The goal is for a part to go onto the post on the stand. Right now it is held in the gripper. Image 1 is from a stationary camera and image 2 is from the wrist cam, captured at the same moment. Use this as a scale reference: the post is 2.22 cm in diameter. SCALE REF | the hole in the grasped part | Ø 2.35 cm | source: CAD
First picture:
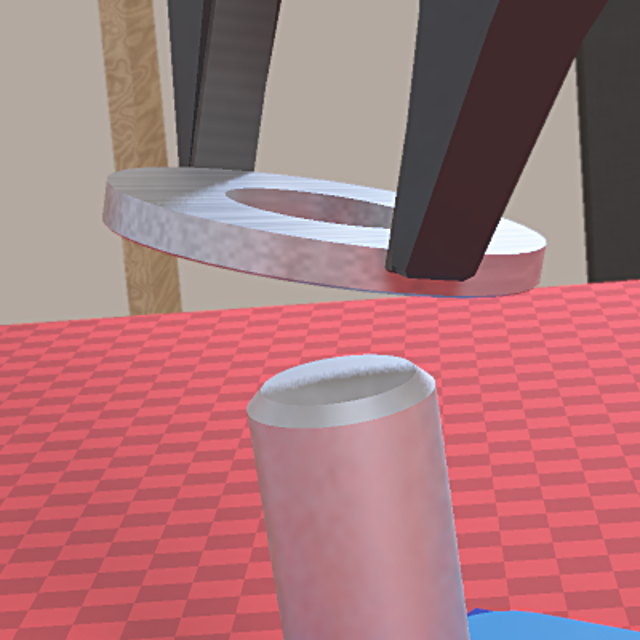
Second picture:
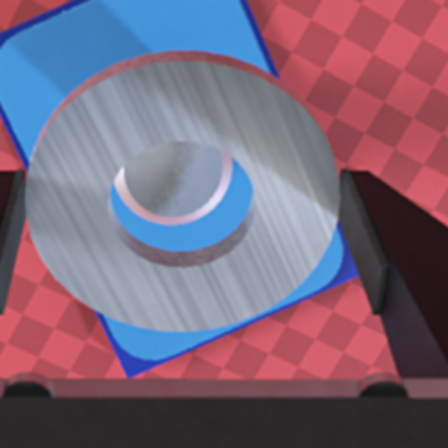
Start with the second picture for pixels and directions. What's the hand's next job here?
Tilt the part's rear end 3° to the right and 17° toward the top of the picture, pivoting on its leading end. Then slide it straight on.
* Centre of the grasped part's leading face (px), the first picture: (321, 248)
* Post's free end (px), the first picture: (338, 379)
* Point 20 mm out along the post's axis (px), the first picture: (313, 212)
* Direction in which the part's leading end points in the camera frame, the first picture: [-0.15, 0.97, 0.19]
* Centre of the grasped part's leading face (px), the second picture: (181, 191)
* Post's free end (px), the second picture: (173, 168)
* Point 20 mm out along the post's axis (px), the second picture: (183, 196)
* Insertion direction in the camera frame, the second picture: [-0.05, -0.15, 0.99]
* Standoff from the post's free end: 15.6 mm
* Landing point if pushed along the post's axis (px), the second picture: (173, 170)
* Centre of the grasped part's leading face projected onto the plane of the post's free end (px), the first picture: (340, 378)
